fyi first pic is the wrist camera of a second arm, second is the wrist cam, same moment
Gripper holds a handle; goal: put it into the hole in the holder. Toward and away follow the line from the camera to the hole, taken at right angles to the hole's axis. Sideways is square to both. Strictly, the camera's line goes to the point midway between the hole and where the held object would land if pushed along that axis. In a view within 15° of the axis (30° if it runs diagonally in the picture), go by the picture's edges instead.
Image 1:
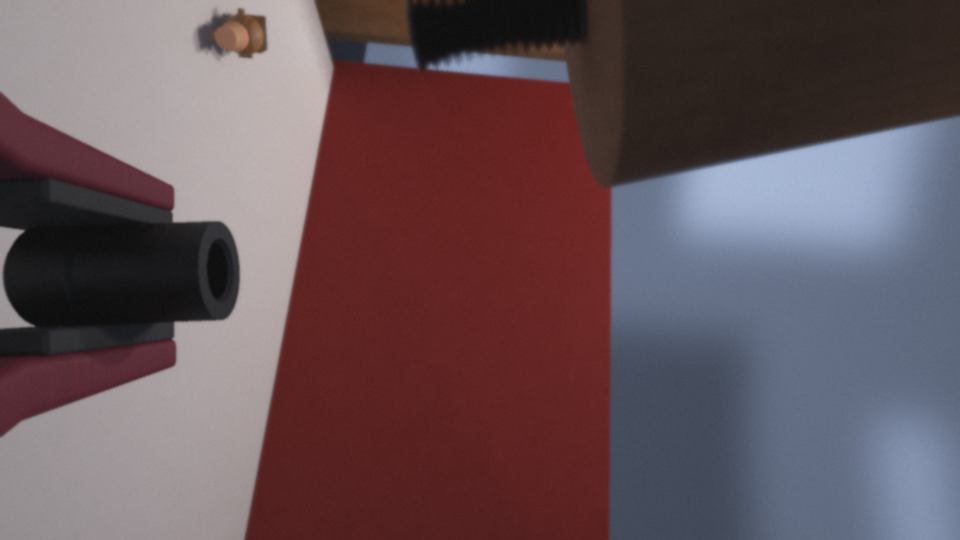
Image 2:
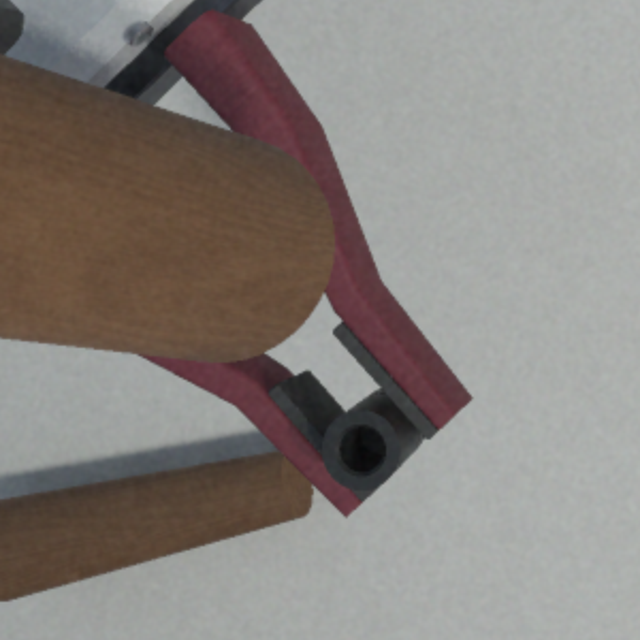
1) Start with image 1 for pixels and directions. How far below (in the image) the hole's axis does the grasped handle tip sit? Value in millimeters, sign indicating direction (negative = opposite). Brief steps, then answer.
Tip at [413, 35], hole at [220, 270]
Gap along the axis ≈ 28.5 mm
Pushed straight in, it lands at [66, 45]
Its miss has a component of 218.9 px up in the image
Scale that way ≈ 9.52 px/mm
Offset = 218.9 / 9.52 = 23.0 mm
=> -23.0
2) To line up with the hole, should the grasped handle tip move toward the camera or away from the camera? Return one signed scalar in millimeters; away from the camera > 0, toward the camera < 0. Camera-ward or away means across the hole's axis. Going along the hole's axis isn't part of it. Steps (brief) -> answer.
Image 1: tip at [413, 35], hole at [220, 270]
Image 2: tip at [257, 255], hole at [360, 450]
Let g be the gap along the axis, d the offset away from image 1's camera, and s the offset downward in image 1
s ≈ -23.0 mm
In image 1 it looks 15.4 mm out along the axis: 0.92 g + 0.38 d + 0.06 s = 15.4
In image 2 it looks -30.5 mm across the axis (down is positive): 0.97 d + 0.24 s = -30.5
Solving: g = 28.9 mm, d = -25.8 mm
=> 25.8
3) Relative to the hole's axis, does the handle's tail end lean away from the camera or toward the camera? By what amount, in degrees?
4° toward
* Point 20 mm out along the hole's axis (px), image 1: [373, 265]
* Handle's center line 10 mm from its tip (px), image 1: [532, 15]
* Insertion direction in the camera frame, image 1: [-1.00, 0.03, -0.02]
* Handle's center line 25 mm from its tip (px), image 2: [194, 241]
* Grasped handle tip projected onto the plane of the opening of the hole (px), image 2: [314, 243]
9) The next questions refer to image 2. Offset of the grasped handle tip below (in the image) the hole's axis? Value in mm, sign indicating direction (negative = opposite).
-33.5
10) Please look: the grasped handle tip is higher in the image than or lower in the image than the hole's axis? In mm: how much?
33.5 mm higher
